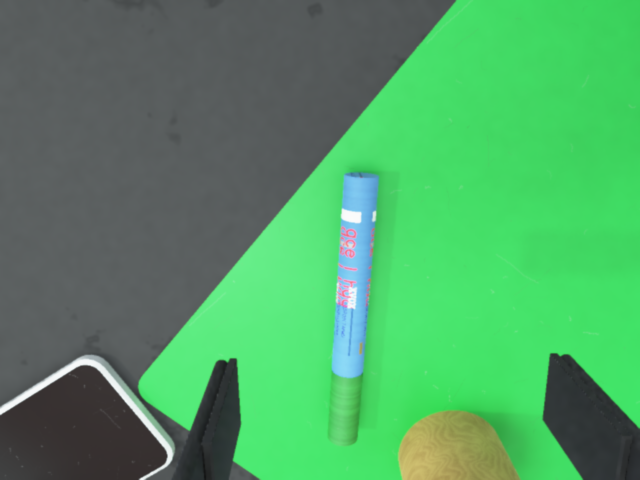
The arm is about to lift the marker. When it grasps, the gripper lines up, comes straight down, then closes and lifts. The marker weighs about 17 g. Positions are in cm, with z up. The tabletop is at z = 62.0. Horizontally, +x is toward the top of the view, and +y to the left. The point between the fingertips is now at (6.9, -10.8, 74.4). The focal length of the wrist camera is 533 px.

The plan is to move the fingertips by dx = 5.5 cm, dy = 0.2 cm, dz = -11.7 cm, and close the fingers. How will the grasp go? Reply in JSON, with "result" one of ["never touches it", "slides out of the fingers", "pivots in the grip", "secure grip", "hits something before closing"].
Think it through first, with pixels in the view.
Open fingertips: (267, 143) and (450, 140)
Their height above the table: 0.8 cm
Way in: clear.
Between the pads: nothing. They close 0.4 cm to the side of it.
Answer: {"result": "never touches it"}
